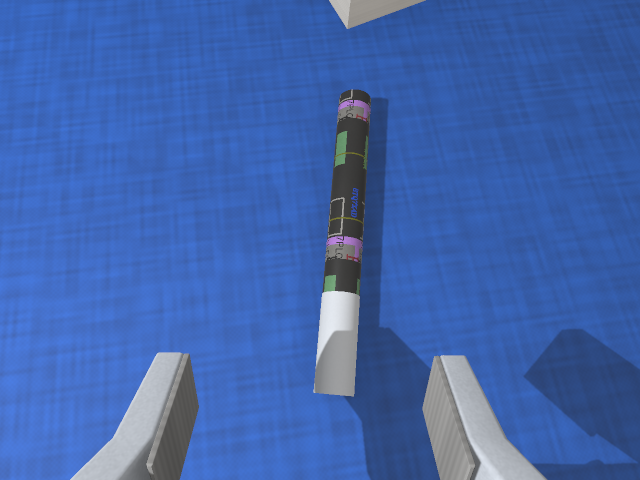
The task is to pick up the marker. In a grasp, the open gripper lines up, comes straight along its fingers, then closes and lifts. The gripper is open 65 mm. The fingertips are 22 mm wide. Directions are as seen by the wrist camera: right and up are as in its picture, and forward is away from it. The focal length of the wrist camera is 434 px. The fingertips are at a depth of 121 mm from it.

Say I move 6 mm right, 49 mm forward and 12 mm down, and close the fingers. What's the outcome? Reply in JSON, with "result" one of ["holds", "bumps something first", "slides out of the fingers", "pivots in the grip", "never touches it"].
{"result": "holds"}
